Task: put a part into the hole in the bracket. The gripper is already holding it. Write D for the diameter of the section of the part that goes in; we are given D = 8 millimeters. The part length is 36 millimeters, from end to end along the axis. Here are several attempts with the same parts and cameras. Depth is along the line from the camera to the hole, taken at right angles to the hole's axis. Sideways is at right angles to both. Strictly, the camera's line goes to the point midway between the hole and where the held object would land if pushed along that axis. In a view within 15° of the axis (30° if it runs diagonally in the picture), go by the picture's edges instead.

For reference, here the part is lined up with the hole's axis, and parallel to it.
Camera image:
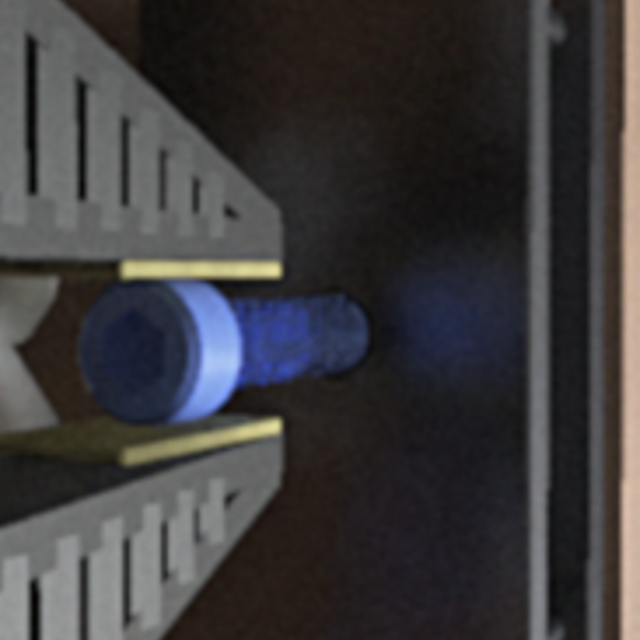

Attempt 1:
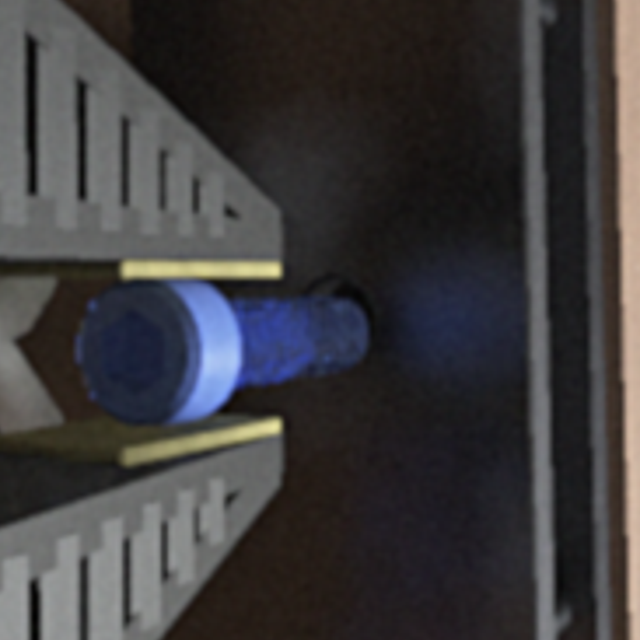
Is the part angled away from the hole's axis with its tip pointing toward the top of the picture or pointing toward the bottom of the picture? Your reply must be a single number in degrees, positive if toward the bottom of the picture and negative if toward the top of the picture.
0
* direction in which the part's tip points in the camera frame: [0.51, -0.02, 0.86]
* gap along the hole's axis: 0.2 mm

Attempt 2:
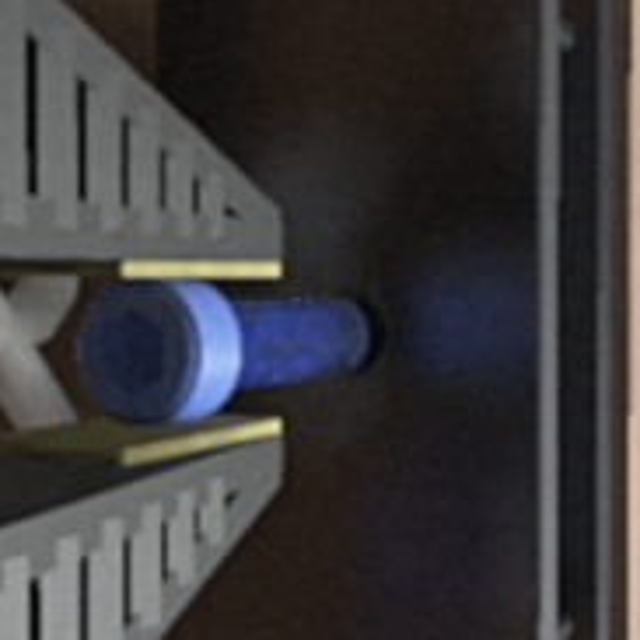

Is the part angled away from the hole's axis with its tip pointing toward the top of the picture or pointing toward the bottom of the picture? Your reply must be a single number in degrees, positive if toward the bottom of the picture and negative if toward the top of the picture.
0

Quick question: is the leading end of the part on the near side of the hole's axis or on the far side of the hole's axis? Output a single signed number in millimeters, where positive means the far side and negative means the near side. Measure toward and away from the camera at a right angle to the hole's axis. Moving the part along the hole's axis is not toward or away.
-0.1
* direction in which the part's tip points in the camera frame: [0.51, -0.01, 0.86]
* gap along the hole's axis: 3.8 mm

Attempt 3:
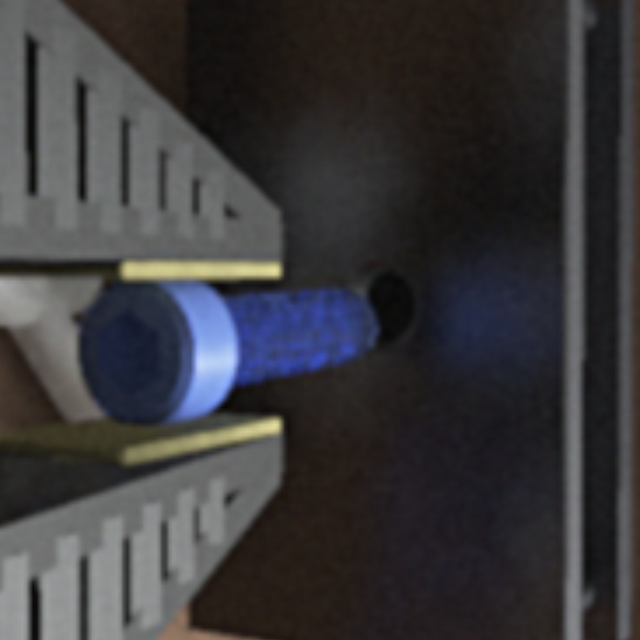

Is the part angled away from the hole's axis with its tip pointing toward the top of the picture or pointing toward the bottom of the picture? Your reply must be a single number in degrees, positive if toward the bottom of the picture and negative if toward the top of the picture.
-1

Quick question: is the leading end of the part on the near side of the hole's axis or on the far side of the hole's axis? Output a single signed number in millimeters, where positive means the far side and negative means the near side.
0.3
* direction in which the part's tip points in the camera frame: [0.55, -0.05, 0.84]
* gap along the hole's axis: 8.2 mm

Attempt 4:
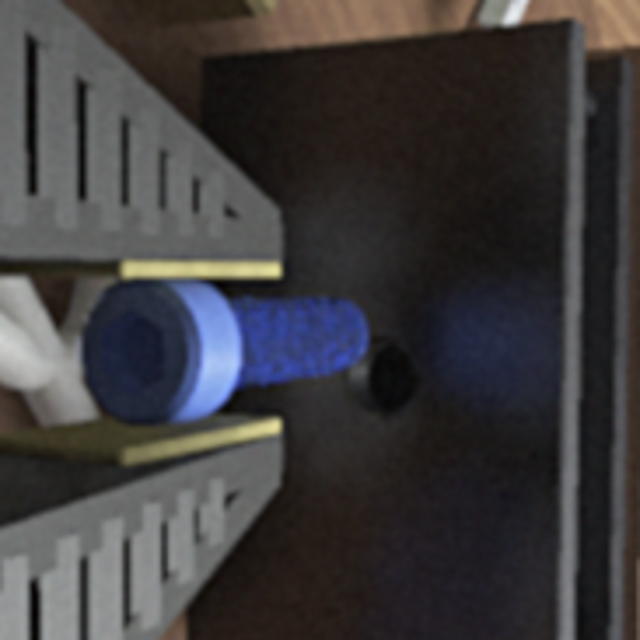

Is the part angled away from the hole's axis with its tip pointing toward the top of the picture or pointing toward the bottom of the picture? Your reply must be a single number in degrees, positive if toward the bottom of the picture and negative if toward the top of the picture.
-3

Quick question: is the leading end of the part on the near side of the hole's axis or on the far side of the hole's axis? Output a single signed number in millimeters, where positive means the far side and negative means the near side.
-0.3
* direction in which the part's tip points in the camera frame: [0.51, -0.02, 0.86]
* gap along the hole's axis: 12.1 mm

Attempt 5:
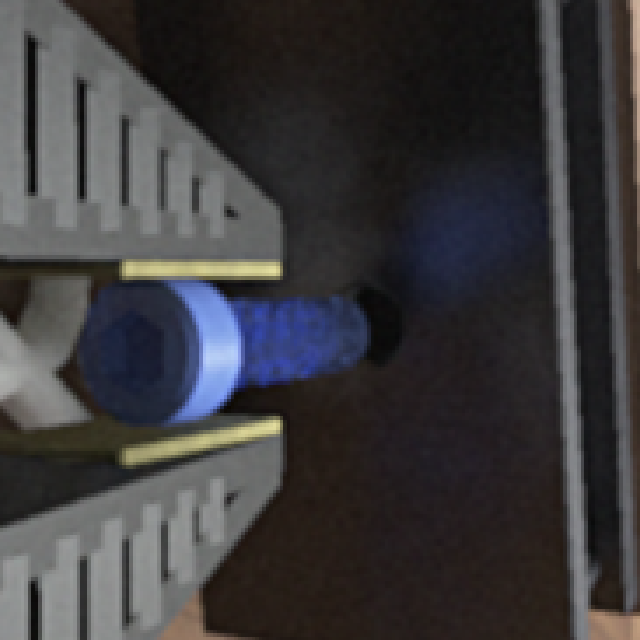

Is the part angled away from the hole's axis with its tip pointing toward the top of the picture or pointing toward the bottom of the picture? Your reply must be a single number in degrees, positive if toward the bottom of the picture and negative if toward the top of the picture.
10

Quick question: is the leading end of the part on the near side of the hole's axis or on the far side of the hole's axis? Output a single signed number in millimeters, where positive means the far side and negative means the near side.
1.2
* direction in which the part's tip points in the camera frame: [0.51, -0.02, 0.86]
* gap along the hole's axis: 4.5 mm

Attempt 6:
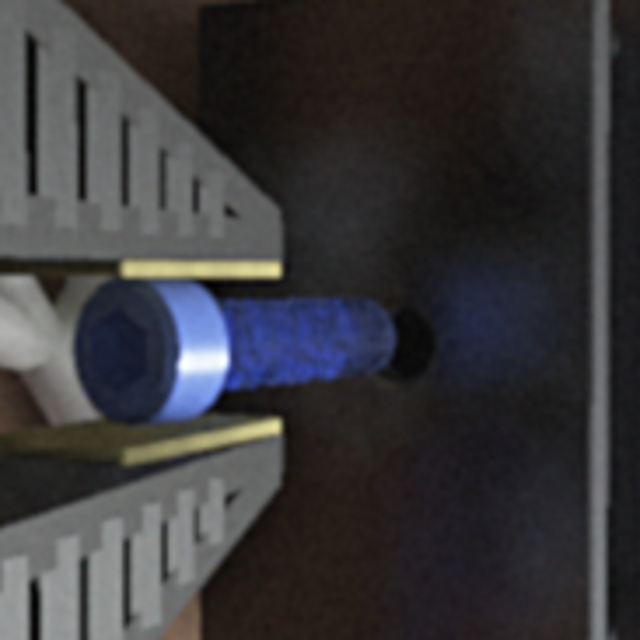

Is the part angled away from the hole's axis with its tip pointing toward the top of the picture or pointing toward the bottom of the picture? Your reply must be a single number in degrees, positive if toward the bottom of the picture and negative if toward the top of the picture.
1

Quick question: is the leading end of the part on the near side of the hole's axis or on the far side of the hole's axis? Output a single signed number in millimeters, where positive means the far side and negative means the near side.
0.9
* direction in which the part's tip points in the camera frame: [0.63, -0.01, 0.78]
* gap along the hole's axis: 5.9 mm

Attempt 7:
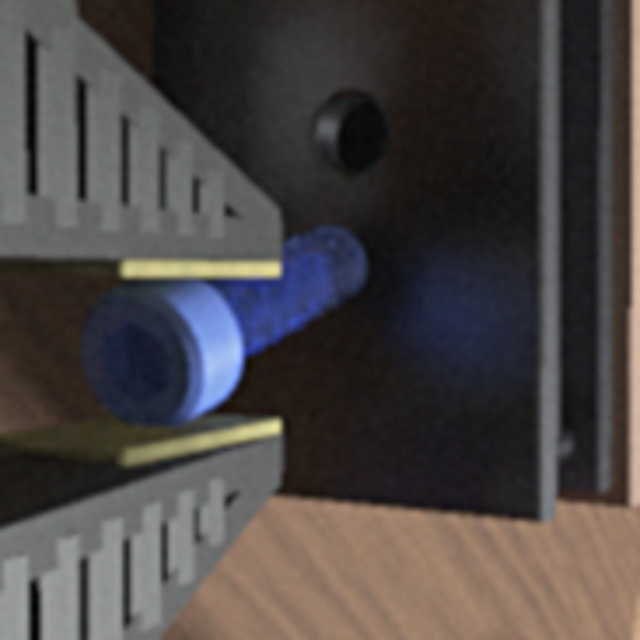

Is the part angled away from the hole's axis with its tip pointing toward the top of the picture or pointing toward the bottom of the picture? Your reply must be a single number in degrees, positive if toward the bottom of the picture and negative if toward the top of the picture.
-13
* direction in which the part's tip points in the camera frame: [0.50, -0.25, 0.83]
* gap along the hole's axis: 3.3 mm
